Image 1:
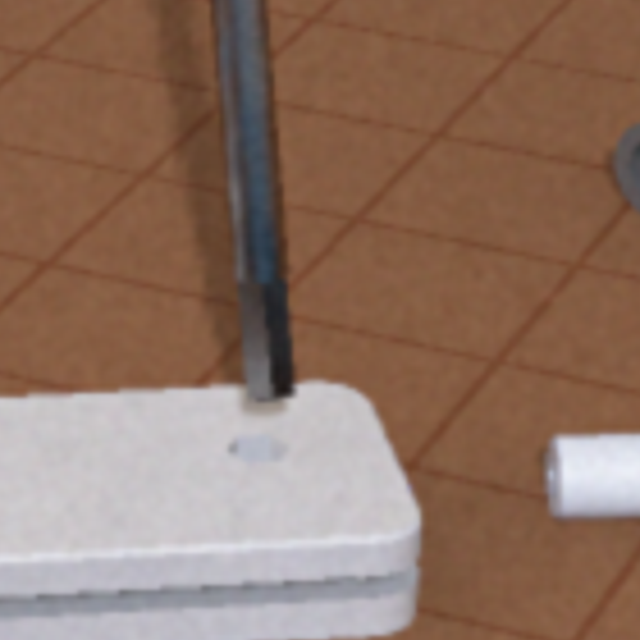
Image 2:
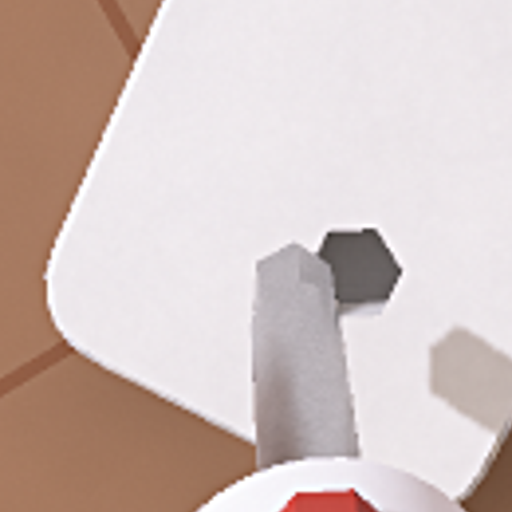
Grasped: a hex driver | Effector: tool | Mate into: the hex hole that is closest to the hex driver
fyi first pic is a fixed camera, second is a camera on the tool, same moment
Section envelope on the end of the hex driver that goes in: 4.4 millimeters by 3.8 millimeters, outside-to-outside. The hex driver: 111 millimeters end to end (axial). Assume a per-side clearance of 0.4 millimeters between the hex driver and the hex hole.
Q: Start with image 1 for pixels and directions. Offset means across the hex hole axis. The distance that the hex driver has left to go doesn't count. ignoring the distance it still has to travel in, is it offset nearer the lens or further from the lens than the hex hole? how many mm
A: nearer the lens, 2 mm
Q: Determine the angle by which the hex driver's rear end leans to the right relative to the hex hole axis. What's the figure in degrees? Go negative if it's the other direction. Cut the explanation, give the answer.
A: -7
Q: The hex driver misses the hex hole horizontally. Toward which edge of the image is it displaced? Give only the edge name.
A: right
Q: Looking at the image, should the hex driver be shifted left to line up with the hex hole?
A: Yes
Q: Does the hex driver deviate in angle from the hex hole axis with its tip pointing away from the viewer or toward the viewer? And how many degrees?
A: toward, 8 degrees
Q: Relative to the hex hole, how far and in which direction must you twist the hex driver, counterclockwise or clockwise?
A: Twist it 22° clockwise.
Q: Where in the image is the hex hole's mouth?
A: (258, 448)
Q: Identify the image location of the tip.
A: (271, 394)
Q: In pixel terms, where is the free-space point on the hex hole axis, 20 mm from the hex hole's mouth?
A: (268, 221)
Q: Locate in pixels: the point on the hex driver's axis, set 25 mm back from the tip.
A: (245, 89)
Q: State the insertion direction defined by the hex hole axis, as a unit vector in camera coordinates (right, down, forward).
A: [-0.01, 0.91, 0.42]
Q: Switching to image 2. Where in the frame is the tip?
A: (291, 284)
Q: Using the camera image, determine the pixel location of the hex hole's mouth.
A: (353, 273)
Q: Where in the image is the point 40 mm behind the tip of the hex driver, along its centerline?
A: (311, 489)
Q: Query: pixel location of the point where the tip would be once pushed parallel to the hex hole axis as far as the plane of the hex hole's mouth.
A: (309, 257)
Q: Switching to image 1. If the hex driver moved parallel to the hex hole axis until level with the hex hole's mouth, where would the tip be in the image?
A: (268, 463)
